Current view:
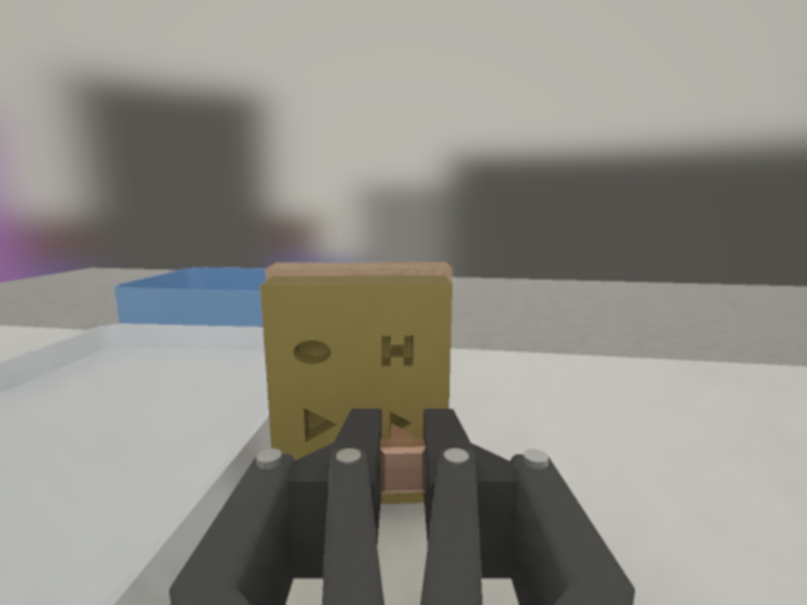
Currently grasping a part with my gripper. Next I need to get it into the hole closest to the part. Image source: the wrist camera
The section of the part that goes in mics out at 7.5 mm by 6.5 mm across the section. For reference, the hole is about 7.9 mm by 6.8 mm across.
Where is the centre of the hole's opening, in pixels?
(397, 423)
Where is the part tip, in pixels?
(398, 435)
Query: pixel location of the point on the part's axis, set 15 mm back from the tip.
(401, 453)
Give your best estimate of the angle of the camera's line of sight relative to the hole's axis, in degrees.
28
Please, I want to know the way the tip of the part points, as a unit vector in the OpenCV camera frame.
[-0.05, 0.01, 1.00]
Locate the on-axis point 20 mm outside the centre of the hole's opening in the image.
(400, 461)
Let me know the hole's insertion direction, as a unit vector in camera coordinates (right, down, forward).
[-0.05, -0.21, 0.98]
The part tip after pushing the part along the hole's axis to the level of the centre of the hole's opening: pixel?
(397, 423)
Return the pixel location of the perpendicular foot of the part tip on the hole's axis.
(398, 435)
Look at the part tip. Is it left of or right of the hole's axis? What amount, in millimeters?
0.1 mm right
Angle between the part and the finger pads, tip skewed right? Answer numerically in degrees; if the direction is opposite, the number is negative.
-3
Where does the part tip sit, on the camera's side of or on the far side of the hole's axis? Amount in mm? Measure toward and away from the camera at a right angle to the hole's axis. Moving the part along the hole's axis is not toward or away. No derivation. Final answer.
0.0 mm
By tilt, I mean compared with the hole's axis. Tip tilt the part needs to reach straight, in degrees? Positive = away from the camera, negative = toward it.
-13°
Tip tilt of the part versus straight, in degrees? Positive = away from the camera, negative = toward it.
+13°
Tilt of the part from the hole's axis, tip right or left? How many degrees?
1 degree left
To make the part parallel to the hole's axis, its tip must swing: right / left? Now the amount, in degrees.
1 degree right
